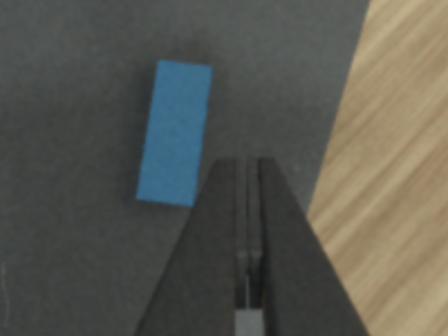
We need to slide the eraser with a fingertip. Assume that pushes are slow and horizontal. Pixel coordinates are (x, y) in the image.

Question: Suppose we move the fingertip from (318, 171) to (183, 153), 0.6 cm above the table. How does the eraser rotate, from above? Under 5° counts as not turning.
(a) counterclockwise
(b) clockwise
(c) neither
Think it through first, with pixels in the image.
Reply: In the image, it goes mostly left.
The center of mass is at (176, 131).
The push's line passes below the center of mass.
Pushing left, below the center of mass, turns it clockwise.
Answer: b
